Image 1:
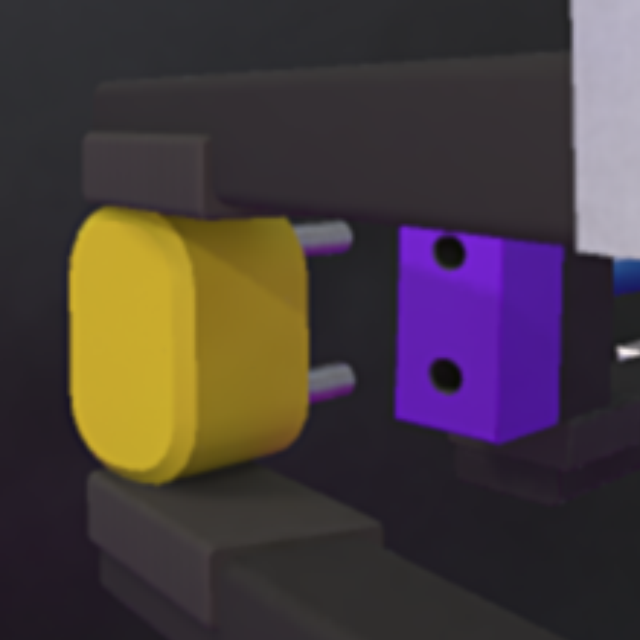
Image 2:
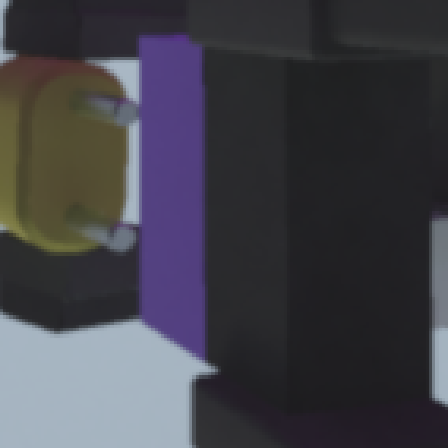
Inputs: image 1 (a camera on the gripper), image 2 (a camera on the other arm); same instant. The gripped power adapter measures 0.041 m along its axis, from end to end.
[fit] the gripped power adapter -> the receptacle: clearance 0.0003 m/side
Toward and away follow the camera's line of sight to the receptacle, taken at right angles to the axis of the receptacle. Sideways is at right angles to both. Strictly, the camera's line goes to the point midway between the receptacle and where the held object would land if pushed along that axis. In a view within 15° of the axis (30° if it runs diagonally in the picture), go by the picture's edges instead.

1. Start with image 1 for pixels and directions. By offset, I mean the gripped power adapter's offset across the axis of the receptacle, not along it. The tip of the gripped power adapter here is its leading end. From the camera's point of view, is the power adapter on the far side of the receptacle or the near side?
The near side
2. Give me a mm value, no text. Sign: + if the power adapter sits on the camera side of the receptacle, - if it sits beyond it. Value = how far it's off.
4.4
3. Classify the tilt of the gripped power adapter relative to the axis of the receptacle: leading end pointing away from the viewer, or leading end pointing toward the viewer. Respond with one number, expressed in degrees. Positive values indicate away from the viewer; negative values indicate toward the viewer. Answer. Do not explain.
-3
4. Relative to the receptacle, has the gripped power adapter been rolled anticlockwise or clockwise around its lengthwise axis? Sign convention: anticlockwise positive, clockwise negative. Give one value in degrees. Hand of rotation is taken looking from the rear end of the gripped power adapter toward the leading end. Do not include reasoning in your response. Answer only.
3
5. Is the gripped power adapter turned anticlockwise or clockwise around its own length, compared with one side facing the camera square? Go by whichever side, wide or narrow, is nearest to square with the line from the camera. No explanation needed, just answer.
Clockwise
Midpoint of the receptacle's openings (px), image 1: (447, 314)
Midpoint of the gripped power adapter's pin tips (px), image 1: (341, 307)
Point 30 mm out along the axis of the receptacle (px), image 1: (334, 336)
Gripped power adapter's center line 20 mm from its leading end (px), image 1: (242, 323)
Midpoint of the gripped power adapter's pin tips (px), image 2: (125, 175)
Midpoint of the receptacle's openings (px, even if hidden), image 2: (199, 174)
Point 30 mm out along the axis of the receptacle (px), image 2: (114, 146)
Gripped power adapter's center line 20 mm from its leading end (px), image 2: (74, 157)
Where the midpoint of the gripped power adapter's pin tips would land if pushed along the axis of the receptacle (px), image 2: (220, 211)
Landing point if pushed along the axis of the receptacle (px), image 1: (466, 285)
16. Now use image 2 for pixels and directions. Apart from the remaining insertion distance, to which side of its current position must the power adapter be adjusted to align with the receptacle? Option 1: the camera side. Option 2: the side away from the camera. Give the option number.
1
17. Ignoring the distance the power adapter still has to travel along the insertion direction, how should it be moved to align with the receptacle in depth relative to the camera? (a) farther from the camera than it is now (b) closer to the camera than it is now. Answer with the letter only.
b
